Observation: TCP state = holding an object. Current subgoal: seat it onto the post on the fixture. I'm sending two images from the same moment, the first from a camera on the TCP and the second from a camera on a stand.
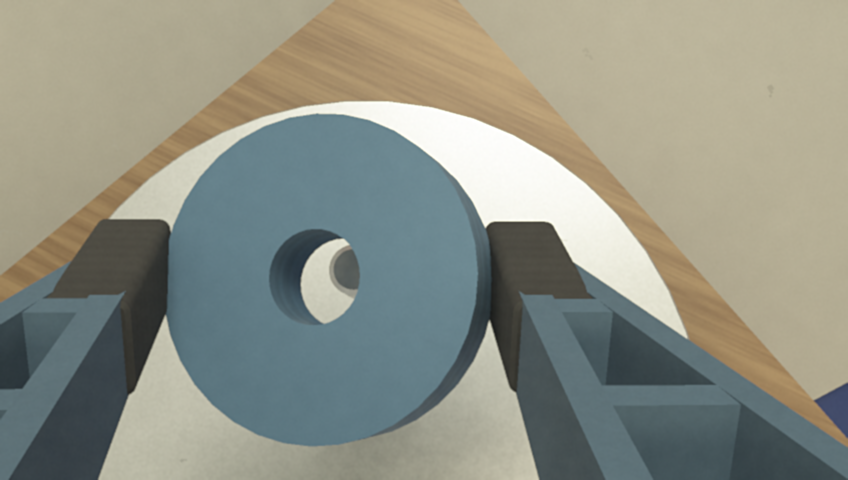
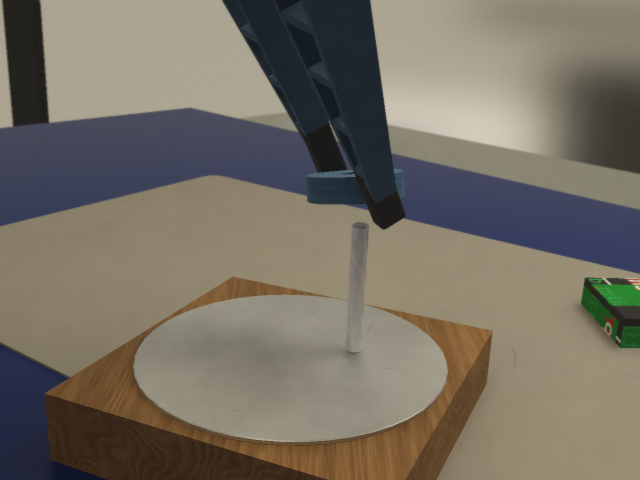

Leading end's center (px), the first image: (342, 283)
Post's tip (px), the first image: (353, 269)
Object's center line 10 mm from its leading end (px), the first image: (315, 277)
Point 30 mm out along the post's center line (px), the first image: (319, 242)
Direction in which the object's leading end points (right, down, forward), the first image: [0.25, 0.11, 0.96]
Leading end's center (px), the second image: (355, 198)
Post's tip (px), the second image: (360, 224)
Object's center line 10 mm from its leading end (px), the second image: (354, 174)
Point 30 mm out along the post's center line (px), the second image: (364, 153)
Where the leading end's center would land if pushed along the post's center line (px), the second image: (354, 224)
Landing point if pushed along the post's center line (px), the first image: (354, 290)

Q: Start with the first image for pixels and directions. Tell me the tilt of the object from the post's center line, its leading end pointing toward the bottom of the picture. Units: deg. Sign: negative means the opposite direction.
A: -1

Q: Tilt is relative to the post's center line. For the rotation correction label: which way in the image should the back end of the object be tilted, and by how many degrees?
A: Right, 11°

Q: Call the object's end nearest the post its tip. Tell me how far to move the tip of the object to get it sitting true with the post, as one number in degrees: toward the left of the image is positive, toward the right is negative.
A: 11°

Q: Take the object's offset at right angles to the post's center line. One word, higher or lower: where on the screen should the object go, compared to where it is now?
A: higher

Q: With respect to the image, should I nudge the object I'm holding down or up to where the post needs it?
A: up

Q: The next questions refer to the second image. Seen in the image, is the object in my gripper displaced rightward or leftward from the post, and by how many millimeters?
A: Leftward, 3 mm
